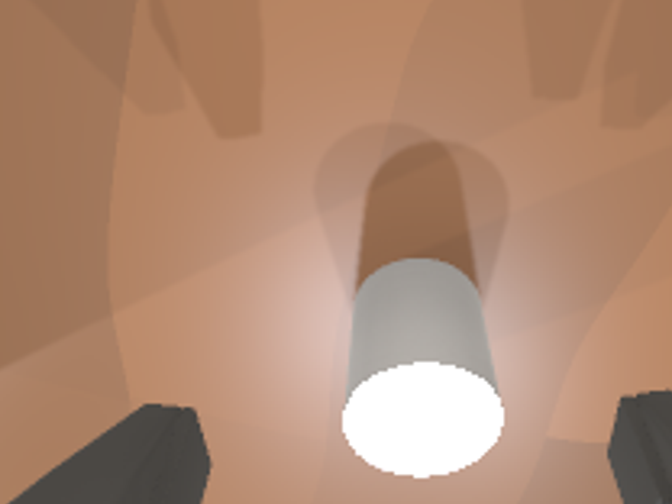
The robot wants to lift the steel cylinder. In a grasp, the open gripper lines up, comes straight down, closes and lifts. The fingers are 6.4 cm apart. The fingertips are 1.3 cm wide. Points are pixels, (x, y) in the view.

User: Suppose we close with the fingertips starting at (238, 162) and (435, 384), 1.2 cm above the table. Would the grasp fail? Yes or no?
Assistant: Yes
